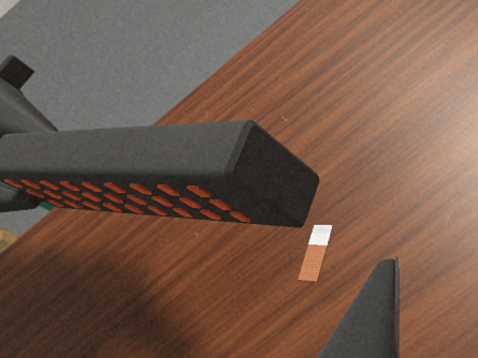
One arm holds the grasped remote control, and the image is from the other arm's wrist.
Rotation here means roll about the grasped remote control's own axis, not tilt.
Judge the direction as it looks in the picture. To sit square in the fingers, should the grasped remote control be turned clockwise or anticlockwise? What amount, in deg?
Clockwise, 5 deg

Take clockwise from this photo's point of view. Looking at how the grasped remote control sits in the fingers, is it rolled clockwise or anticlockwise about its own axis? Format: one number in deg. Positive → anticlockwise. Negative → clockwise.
5

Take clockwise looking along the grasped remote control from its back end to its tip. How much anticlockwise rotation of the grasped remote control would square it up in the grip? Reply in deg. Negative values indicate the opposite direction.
5

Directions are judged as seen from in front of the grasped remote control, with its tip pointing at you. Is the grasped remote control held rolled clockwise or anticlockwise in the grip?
Anticlockwise
